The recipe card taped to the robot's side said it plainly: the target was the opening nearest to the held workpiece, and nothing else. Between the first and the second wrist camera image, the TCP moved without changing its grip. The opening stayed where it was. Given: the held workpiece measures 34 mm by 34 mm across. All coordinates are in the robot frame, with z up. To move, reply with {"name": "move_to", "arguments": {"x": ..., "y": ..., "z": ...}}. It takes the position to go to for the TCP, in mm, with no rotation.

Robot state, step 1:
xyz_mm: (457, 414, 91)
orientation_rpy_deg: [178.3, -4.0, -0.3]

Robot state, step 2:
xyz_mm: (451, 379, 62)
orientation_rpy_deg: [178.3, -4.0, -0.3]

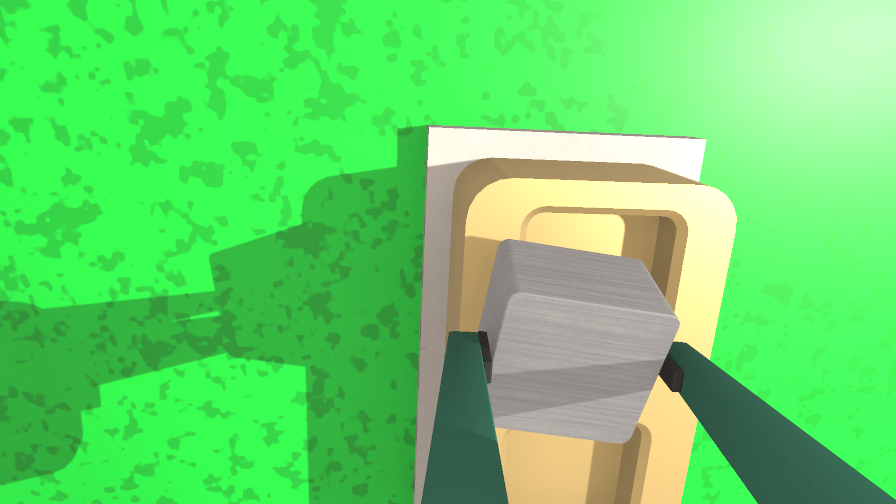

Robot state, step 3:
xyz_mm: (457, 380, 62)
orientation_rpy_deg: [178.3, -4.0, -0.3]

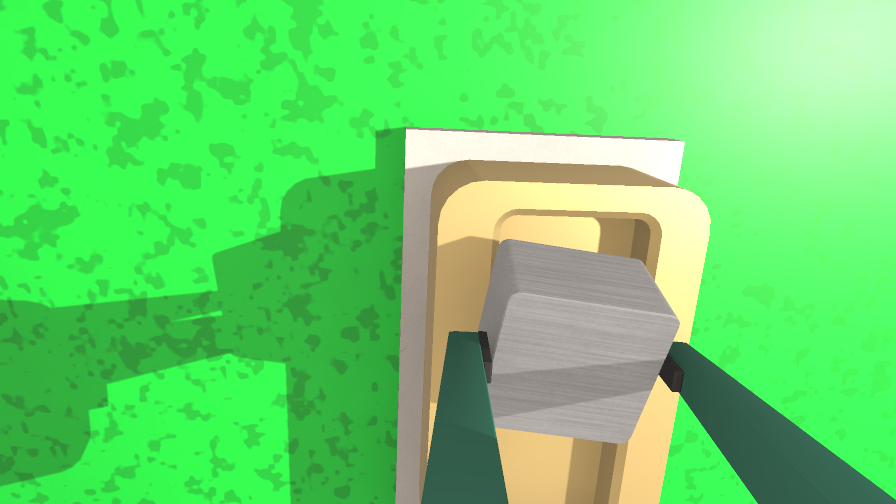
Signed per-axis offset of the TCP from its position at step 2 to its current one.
(6, 1, 0)
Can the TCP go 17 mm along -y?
{"name": "move_to", "arguments": {"x": 457, "y": 363, "z": 62}}
